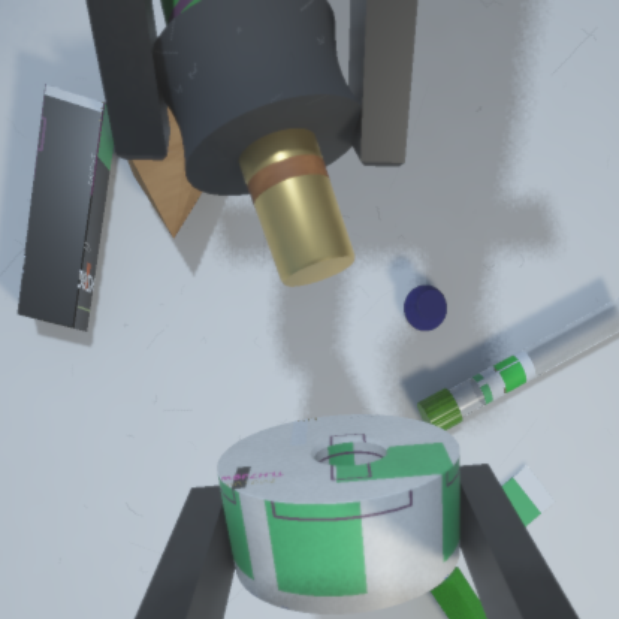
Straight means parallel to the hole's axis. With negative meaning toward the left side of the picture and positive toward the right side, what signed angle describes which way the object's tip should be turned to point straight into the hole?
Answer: -15°

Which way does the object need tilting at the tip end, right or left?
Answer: Left

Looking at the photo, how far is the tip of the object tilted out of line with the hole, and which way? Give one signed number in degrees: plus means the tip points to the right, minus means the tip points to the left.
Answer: 15°

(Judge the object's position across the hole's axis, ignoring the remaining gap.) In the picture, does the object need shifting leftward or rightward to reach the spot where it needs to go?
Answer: It needs shifting rightward.

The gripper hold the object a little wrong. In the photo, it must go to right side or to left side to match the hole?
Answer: Right side

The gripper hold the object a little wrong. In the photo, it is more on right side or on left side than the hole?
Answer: Left side

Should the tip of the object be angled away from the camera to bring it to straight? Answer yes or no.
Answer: yes

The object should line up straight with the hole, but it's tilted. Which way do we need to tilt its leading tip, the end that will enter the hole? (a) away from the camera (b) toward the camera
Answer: a
